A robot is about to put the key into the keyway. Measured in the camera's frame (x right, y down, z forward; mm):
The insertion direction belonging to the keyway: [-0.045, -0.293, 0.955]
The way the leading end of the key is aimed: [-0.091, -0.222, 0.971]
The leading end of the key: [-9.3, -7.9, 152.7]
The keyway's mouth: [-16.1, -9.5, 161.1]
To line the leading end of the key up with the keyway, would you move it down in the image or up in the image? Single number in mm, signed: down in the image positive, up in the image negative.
0.9
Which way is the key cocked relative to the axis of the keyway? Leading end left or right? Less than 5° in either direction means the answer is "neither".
neither
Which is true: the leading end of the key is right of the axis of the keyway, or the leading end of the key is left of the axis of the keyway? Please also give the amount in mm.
right, 6.4 mm
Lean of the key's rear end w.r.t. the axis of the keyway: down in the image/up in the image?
up
